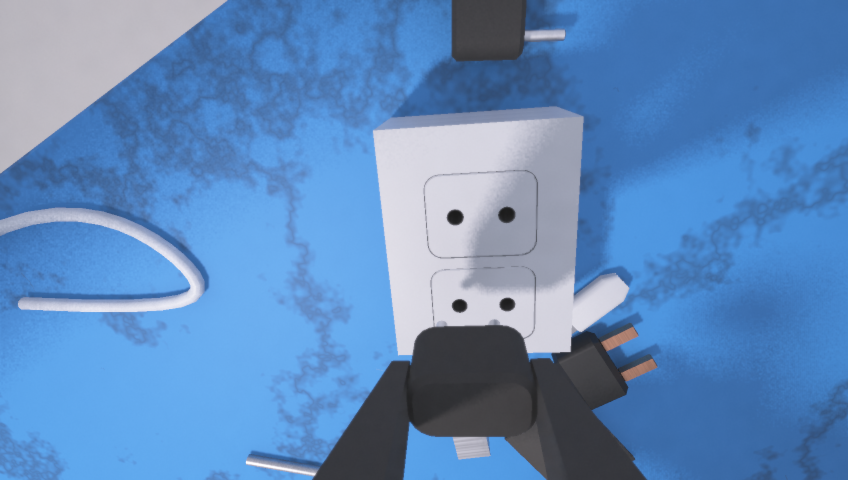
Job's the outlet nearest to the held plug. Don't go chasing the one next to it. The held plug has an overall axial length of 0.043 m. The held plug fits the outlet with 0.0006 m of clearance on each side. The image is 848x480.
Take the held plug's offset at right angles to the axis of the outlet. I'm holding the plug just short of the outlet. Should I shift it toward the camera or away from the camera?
I should shift it away from the camera.

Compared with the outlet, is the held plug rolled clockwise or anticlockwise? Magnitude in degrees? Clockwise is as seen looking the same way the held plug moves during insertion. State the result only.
0 degrees

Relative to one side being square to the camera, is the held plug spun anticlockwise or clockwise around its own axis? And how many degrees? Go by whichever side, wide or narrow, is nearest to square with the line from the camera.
0 degrees
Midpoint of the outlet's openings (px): x=483, y=305
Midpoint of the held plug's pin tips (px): x=467, y=324
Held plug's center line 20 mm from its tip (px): x=469, y=358
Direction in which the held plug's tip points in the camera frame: [0.07, -0.36, 0.93]
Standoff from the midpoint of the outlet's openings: 16.9 mm
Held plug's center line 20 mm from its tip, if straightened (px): x=469, y=358
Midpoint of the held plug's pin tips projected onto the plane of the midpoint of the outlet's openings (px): x=466, y=301
